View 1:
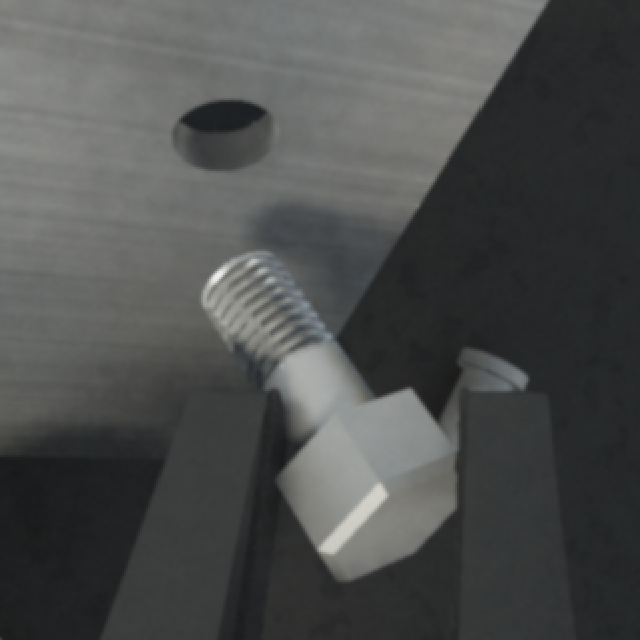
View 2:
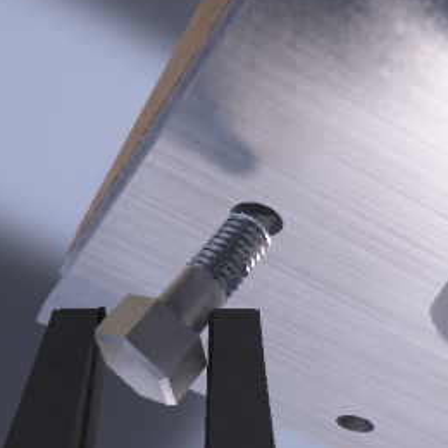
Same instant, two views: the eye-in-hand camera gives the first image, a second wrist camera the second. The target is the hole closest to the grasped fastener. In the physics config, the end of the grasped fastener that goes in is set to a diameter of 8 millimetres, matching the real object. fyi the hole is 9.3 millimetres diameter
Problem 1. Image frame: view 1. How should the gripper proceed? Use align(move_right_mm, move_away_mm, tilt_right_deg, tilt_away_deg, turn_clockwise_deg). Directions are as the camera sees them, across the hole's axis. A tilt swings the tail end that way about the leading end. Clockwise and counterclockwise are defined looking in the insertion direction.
align(0.1, -9.5, -21, 2, 0)
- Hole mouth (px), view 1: [225, 136]
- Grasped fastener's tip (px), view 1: [240, 282]
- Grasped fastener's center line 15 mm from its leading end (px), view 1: [323, 406]
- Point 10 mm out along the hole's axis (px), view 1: [235, 224]
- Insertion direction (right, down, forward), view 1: [-0.23, -0.73, 0.64]
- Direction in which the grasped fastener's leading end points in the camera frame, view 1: [-0.57, -0.62, 0.54]
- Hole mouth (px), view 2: [256, 219]
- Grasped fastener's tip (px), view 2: [250, 230]
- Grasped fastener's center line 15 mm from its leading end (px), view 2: [189, 302]
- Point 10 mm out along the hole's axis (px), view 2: [242, 268]
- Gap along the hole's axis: 9 mm
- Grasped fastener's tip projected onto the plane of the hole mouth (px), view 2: [263, 185]
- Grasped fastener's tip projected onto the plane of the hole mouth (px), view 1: [232, 203]
